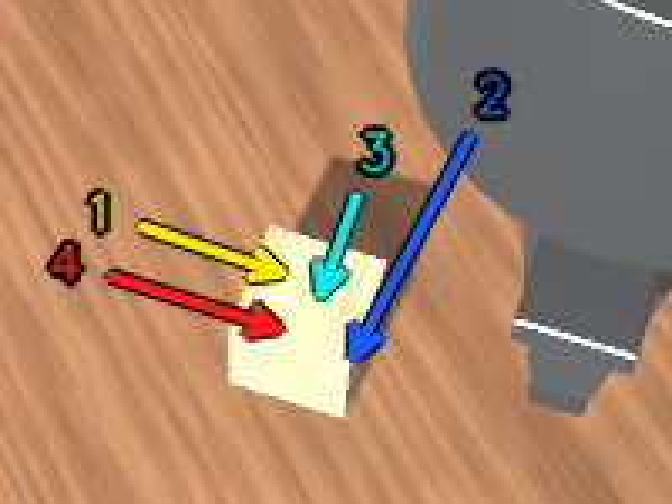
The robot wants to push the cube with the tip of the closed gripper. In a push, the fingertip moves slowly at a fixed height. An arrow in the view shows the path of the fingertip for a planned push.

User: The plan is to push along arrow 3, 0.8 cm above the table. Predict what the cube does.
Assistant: It slides along with almost no turn.
